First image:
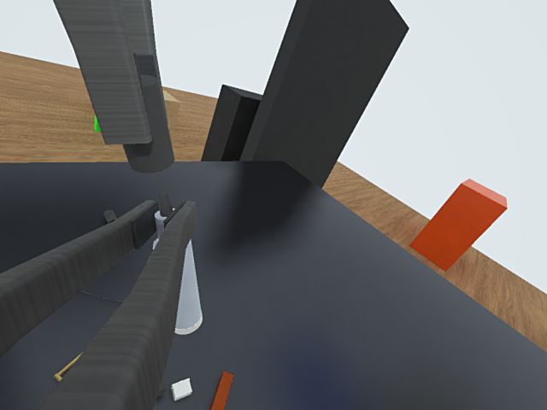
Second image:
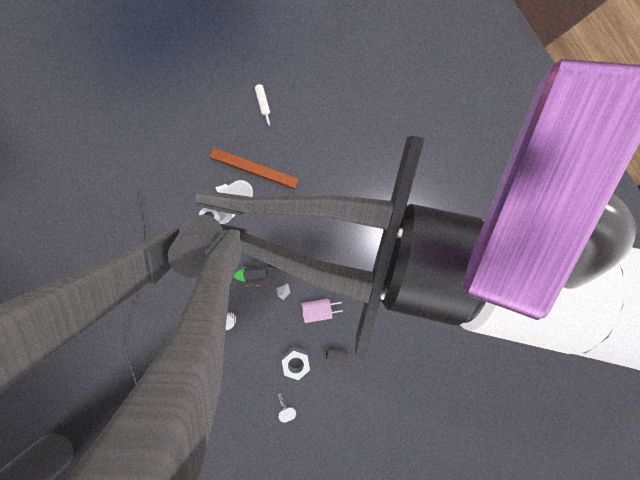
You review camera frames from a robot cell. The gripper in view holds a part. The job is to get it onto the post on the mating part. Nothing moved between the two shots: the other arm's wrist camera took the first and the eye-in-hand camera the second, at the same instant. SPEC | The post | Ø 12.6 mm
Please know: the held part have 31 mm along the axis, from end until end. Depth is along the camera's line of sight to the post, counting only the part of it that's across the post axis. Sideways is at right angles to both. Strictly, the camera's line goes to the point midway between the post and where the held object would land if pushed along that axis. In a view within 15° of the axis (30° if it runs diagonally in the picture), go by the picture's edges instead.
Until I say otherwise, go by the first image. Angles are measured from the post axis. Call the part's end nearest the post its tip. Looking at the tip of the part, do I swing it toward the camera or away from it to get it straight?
Toward

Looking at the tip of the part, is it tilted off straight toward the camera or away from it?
Away

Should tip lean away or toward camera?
toward

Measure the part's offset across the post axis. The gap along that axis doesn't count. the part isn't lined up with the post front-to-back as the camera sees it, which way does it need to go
back, away from the camera

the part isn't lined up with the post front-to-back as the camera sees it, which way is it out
forward, toward the camera

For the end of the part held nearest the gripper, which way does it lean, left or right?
left

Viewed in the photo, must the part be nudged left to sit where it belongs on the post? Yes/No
No
